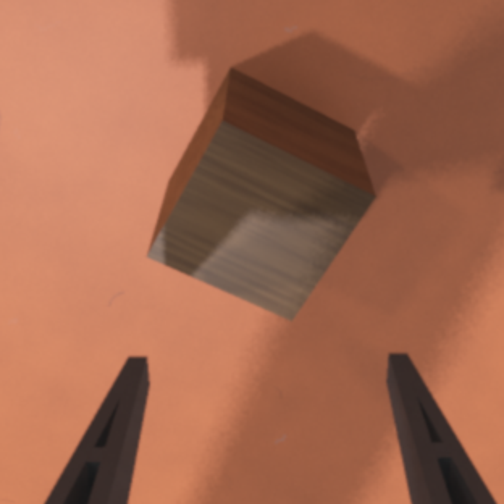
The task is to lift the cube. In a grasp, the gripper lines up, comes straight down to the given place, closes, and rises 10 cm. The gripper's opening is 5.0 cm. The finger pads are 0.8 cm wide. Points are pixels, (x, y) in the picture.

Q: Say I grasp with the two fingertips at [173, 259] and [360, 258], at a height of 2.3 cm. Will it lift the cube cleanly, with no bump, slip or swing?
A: No
